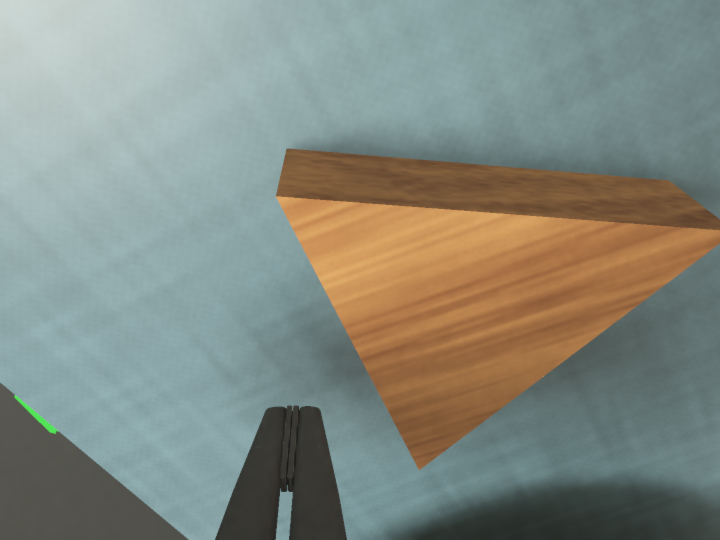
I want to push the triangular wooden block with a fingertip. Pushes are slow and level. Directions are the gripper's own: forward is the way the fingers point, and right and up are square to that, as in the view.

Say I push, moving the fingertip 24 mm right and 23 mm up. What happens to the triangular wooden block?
It slides along with almost no turn.

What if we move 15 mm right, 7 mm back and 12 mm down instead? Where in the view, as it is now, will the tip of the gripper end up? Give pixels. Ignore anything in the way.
[361, 471]

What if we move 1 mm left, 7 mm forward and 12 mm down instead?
[294, 426]
